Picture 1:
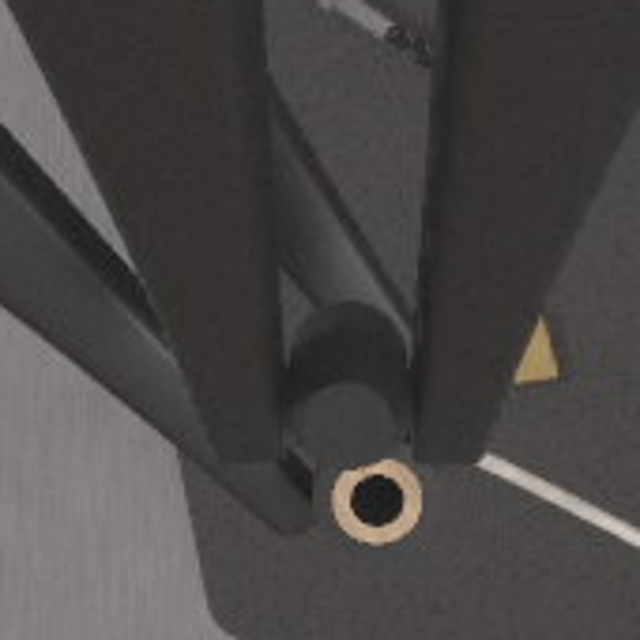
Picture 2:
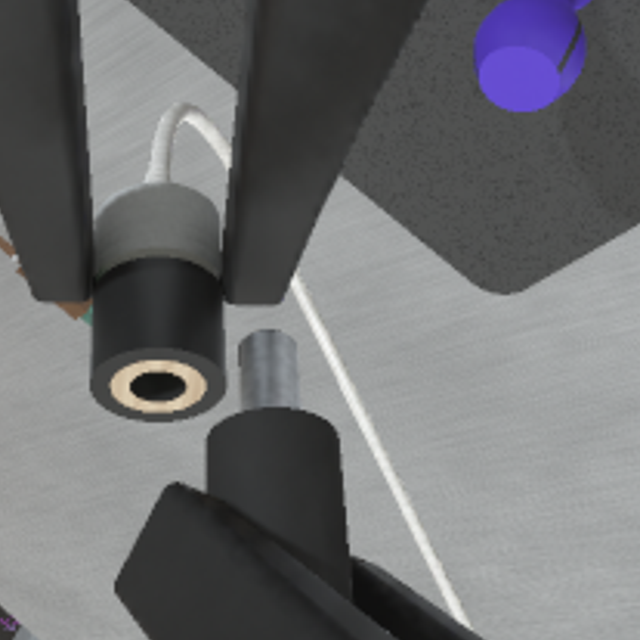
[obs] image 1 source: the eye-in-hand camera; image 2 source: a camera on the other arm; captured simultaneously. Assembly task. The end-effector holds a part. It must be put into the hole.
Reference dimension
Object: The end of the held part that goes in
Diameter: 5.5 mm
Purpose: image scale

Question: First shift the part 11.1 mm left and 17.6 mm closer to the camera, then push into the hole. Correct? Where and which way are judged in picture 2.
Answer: Not yet. That move goes the wrong way. Shift the part 11.1 mm left and 17.6 mm farther from the camera. Then guide it straight in.
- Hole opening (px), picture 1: (377, 500)
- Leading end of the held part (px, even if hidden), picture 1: (348, 336)
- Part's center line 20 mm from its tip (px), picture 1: (348, 378)
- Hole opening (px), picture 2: (158, 386)
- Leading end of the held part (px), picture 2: (267, 340)
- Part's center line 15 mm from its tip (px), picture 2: (274, 483)
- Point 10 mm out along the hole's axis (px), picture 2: (158, 469)
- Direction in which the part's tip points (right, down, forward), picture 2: [0.02, -0.79, 0.62]
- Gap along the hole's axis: 6.5 mm
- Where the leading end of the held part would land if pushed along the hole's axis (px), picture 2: (263, 285)
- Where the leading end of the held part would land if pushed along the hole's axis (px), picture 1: (347, 325)
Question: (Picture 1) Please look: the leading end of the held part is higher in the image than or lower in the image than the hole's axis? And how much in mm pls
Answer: 20.5 mm higher
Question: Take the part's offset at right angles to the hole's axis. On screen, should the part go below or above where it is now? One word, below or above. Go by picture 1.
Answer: below
